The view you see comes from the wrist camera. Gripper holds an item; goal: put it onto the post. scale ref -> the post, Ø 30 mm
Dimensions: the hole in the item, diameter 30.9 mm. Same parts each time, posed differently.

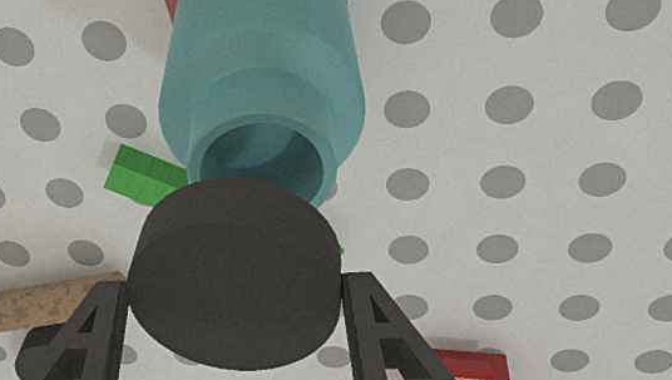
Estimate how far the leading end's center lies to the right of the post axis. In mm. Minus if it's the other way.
-3.9
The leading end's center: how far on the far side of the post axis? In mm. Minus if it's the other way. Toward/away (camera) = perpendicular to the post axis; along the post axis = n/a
0.2
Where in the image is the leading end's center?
(239, 254)

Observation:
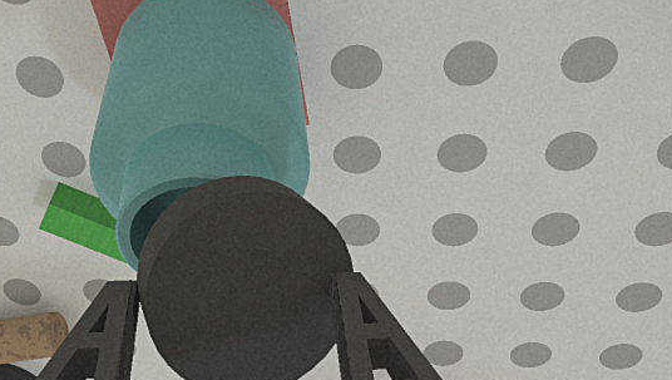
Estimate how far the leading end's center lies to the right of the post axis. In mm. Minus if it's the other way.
7.5
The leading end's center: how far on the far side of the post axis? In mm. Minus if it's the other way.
0.3
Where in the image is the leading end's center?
(236, 272)

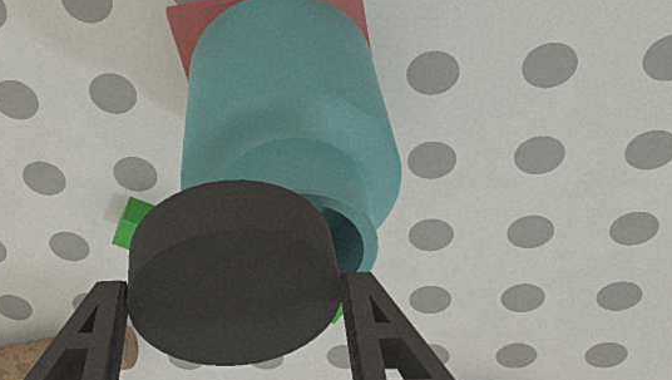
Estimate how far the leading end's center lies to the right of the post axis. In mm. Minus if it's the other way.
-11.8
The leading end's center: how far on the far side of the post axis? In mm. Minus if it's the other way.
-6.0
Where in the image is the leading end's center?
(231, 252)

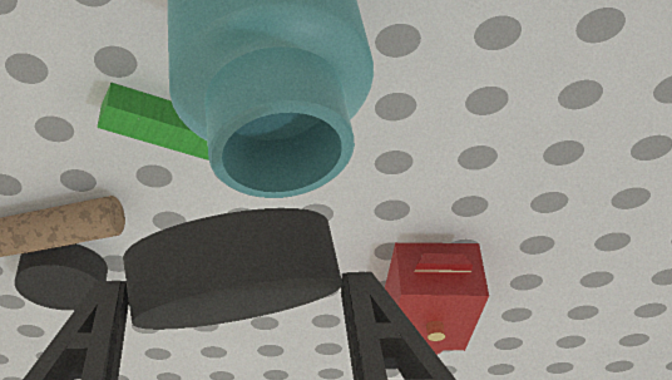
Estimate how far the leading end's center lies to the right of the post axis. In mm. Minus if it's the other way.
-12.1
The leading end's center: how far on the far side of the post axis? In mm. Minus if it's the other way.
-11.2
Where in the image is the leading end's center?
(226, 240)
